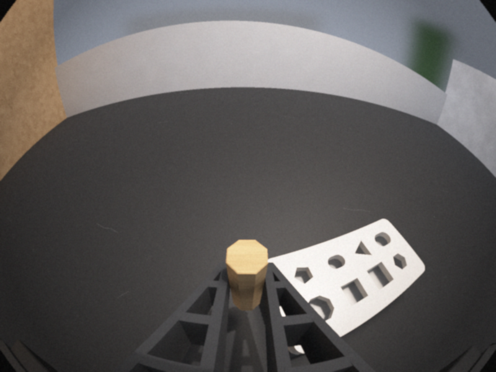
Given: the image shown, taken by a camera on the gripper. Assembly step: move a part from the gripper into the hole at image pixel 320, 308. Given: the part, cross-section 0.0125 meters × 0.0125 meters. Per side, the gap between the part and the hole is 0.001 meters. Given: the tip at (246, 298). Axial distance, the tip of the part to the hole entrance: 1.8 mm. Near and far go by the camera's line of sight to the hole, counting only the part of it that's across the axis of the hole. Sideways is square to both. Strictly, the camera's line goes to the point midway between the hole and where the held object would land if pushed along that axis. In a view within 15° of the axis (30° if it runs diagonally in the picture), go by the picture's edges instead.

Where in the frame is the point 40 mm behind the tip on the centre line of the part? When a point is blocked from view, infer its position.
(246, 258)

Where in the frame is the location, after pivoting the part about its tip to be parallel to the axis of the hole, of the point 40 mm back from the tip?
(247, 259)

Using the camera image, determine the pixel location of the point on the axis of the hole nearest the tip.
(321, 307)

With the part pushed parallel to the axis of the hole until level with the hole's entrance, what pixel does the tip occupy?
(246, 299)

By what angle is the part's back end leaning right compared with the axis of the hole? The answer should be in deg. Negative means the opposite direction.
0

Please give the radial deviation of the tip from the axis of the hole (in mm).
37.6 mm
